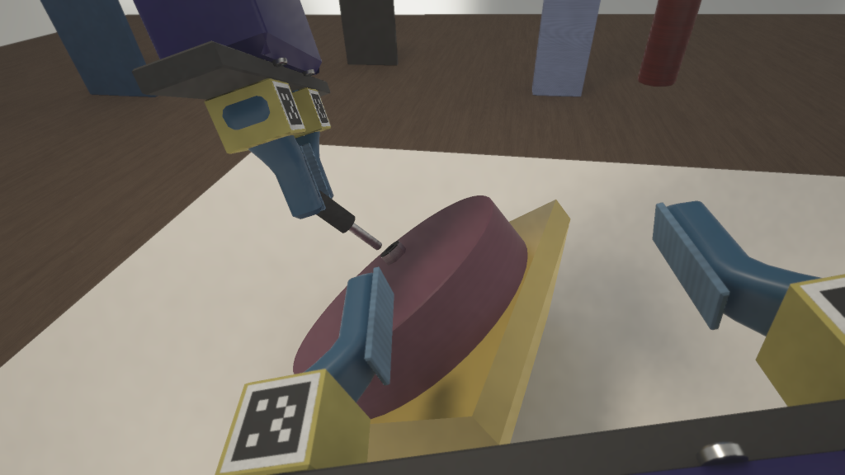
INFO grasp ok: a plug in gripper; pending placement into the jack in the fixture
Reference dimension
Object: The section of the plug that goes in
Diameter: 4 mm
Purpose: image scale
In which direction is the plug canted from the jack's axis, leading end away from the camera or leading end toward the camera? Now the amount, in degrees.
Away, 18 deg
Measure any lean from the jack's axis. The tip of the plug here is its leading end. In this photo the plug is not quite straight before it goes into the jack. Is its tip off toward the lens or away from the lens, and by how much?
Away from the lens, 18°
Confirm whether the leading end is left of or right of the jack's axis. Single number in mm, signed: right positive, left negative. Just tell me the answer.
-3
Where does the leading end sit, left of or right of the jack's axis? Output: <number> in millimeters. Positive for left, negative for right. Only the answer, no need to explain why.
+3
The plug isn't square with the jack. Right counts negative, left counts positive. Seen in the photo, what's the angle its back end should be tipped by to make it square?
-11°
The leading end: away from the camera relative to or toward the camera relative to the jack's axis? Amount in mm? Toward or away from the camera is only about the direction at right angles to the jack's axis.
Hard to tell from this view: probably between 3 mm toward and 7 mm away. I'd look again from closer, or from another side.
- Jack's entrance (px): x=389, y=248
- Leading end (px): x=379, y=247
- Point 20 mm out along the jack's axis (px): x=359, y=214
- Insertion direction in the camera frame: [0.63, 0.74, 0.22]
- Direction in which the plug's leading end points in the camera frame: [0.67, 0.54, 0.51]
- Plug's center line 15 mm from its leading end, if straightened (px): x=356, y=221
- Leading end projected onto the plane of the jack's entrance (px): x=384, y=252
